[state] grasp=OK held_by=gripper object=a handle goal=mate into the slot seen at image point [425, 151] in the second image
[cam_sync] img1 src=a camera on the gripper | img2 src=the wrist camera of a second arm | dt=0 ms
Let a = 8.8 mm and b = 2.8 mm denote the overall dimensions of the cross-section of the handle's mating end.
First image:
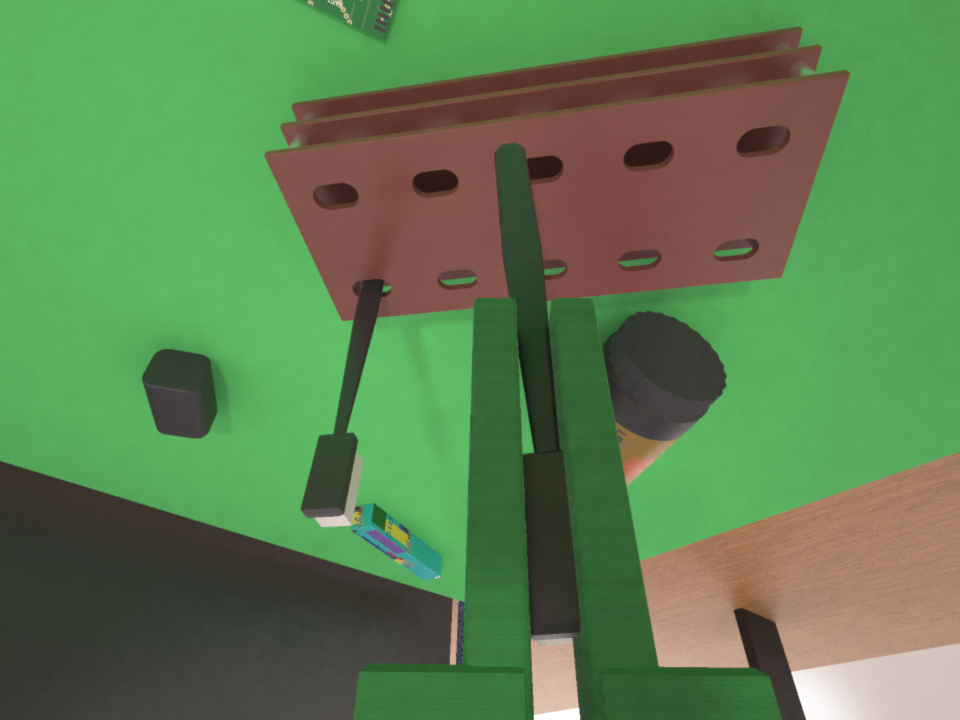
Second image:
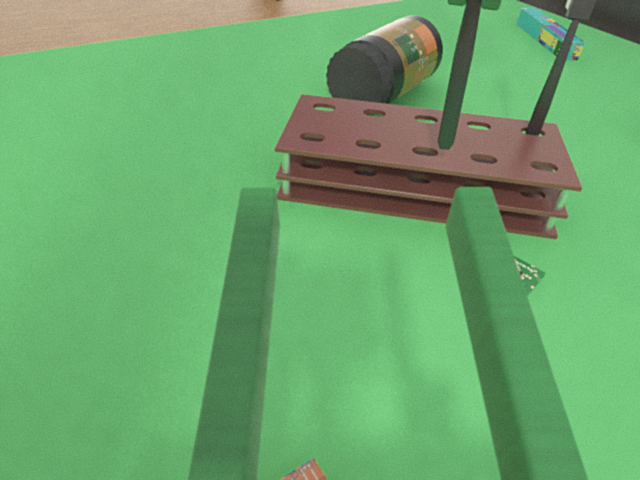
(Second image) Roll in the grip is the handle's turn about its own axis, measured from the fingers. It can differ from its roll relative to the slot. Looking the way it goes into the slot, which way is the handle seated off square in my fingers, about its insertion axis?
Counterclockwise
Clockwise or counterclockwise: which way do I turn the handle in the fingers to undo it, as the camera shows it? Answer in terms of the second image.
clockwise
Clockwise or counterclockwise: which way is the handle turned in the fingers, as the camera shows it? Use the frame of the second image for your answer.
counterclockwise
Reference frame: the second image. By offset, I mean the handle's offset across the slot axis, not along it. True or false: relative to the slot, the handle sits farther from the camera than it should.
False
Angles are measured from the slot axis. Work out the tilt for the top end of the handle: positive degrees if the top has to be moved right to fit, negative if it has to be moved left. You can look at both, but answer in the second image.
+2°
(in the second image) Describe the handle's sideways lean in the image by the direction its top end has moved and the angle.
Left, 2°
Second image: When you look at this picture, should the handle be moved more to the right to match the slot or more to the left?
left
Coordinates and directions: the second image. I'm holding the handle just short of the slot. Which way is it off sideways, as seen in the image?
Right.
